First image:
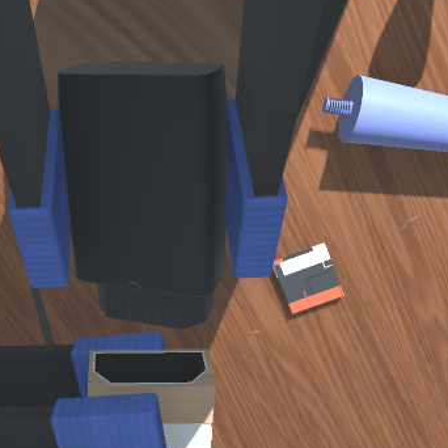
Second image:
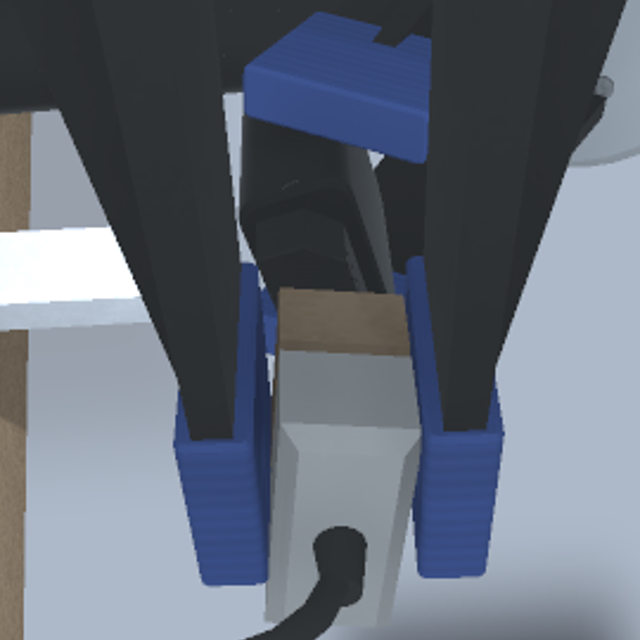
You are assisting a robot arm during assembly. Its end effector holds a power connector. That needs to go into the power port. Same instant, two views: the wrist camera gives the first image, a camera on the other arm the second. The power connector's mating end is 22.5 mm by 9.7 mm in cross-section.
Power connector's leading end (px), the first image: (152, 311)
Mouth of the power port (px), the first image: (150, 367)
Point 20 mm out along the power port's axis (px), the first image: (152, 282)
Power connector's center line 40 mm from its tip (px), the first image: (142, 111)
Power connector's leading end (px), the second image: (326, 326)
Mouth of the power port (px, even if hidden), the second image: (330, 392)
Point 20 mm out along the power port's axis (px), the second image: (324, 295)
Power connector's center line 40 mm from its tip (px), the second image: (316, 160)
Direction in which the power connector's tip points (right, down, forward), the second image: [0.04, 0.69, -0.72]
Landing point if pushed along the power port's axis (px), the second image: (330, 393)
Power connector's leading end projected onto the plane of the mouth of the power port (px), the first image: (151, 367)

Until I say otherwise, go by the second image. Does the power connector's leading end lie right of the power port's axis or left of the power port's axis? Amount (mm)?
0.0 mm

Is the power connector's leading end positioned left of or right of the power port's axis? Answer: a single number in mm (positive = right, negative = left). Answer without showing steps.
0.0

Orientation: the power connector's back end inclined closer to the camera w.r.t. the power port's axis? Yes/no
Yes

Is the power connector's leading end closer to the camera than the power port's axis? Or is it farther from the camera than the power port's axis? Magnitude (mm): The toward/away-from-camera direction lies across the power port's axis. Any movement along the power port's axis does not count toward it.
Farther, 0.2 mm

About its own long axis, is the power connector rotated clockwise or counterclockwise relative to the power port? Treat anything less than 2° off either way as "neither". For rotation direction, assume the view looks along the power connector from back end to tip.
Clockwise

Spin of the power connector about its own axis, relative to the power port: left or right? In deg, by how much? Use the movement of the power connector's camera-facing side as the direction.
Left, 23°
